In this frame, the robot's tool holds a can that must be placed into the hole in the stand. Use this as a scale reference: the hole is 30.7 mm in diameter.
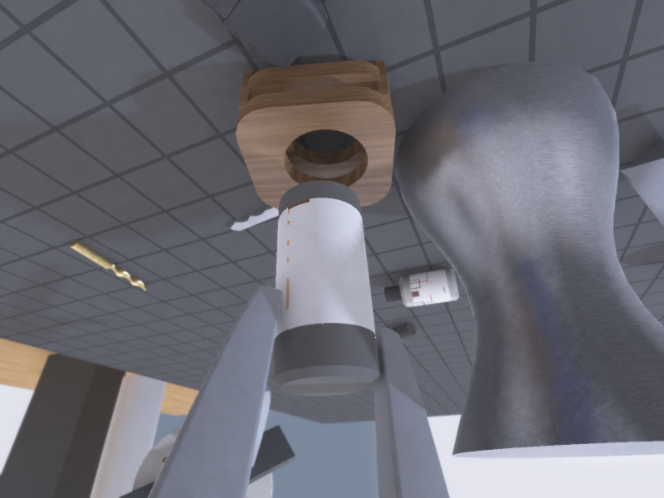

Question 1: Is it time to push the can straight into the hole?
No. Swing the can's rear end 2 degrees left, pivoting on its leading end. Move the can 2.3 mm right and 4.9 mm closer to the camera. Then guide it straight in.
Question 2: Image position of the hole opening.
(326,163)
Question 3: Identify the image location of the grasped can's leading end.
(319,203)
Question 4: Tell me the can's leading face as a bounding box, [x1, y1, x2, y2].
[284, 179, 353, 224]
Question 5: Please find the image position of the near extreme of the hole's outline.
(326,129)
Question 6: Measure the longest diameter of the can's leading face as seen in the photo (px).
69
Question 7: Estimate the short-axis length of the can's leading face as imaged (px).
44
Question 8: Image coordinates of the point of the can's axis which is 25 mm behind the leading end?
(322,265)
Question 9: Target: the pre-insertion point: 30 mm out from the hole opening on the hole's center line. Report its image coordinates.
(326,230)
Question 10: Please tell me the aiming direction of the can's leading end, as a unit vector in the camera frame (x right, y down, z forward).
[-0.05, -0.85, 0.53]
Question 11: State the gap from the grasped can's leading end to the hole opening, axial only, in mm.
15.0
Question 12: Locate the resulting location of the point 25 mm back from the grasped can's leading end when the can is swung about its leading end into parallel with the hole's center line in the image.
(319,265)
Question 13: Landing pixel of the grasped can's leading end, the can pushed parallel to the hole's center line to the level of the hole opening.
(319,172)
